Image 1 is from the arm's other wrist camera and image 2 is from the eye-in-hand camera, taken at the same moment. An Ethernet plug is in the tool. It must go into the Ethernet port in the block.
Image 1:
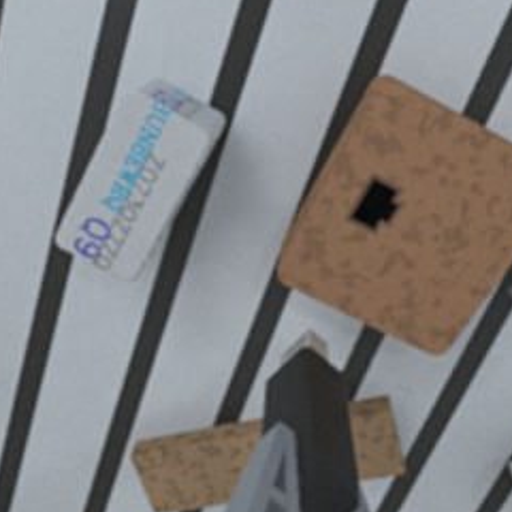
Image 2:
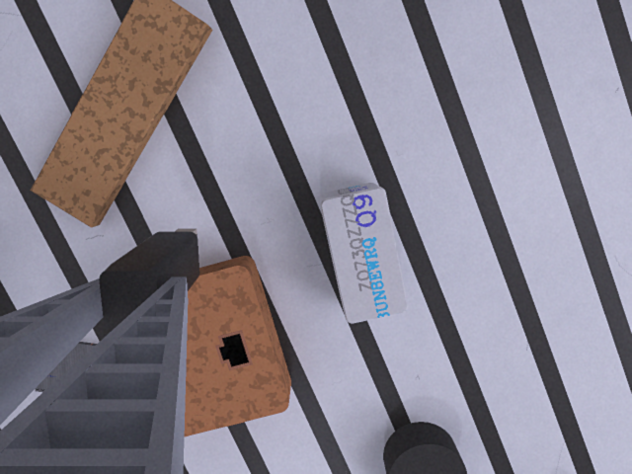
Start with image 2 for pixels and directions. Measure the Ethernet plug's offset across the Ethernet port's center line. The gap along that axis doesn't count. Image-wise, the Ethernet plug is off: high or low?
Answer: High
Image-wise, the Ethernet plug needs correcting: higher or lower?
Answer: Lower
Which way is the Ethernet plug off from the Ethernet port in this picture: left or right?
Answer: left
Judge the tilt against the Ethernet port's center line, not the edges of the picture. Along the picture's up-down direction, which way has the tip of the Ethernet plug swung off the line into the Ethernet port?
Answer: Upward
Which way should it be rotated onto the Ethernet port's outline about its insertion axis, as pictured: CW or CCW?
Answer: CCW
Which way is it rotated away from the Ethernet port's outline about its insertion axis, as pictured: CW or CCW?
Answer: CW
